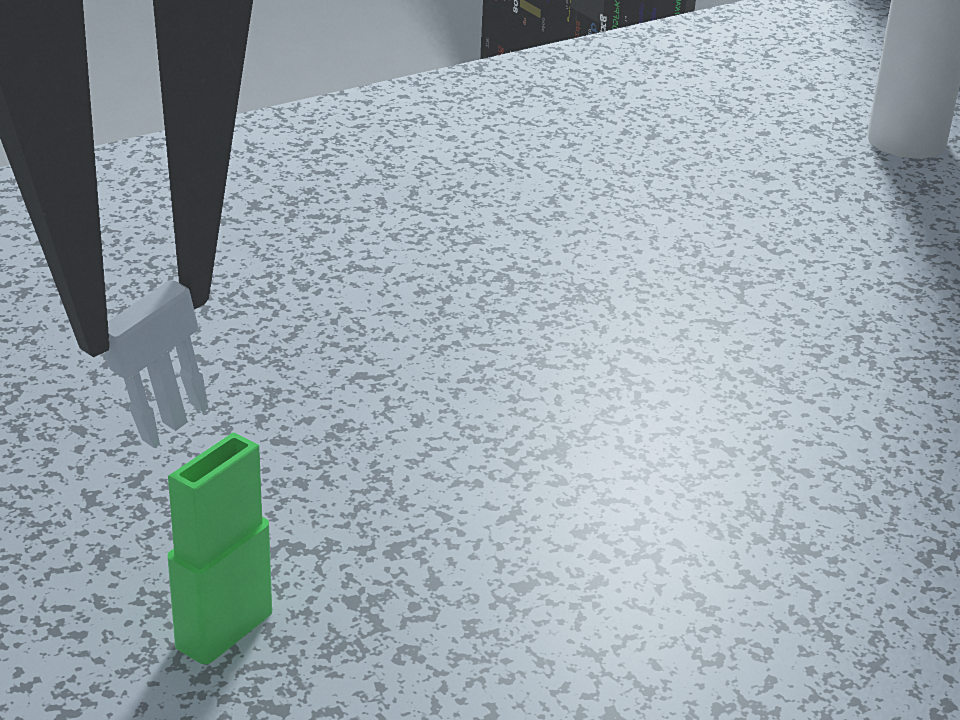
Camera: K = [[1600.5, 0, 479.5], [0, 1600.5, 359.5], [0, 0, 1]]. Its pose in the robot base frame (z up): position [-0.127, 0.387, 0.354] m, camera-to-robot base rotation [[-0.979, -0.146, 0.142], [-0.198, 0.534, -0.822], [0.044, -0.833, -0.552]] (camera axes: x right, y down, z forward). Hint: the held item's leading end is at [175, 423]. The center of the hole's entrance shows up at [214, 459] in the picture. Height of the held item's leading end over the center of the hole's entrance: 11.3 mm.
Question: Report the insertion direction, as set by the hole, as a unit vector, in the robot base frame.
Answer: [0.00, 0.00, -1.00]
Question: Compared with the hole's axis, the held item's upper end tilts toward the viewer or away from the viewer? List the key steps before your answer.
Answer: Lower end at [175, 423]
30 mm back along its center line: [154, 347]
If it were straight, that would be at [168, 336]
The difference has a component of 7.9 px toward the viewer
At about 1.94 px/mm, that's 7.9 / 1.94 = 4.1 mm
Its upper end leans asin(4.1 / 30) = 8° that way, so its lower end points away from the viewer
=> Toward
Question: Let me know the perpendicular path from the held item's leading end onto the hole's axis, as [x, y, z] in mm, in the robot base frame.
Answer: [-11.1, -0.5, 0.0]
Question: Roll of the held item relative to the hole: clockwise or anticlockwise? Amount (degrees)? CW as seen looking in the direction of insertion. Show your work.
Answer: Across its lower end, its midline runs from [147, 443] to [202, 403]
Matched to the hole, that would run from [150, 445] to [199, 402]
So it's rolled about 6° clockwise
=> 6° clockwise
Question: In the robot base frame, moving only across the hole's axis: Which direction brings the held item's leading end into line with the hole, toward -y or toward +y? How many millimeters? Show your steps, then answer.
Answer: Move to the right ≈ 10.4 mm, along [-0.93, -0.38, 0.00]
Move away from the viewer ≈ -3.7 mm, along [0.38, -0.93, 0.00]
y: 10.4 × -0.38 + -3.7 × -0.93 = -0.5 mm
=> 0.5 mm -y
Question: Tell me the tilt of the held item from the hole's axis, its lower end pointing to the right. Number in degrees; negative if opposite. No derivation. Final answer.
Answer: 8
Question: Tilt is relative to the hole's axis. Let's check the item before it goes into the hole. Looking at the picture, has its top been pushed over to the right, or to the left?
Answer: Left
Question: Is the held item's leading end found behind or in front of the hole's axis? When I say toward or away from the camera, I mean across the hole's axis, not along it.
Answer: Behind
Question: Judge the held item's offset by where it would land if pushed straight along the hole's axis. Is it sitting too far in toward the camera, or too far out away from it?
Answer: Too far out away from it
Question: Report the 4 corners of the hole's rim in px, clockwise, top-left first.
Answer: [177, 474], [233, 437], [249, 445], [193, 483]
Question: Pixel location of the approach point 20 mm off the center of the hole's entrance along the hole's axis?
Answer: [210, 403]
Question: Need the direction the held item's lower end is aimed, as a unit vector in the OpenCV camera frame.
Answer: [0.07, 0.73, 0.68]
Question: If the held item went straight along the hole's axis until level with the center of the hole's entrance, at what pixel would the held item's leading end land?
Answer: [177, 454]
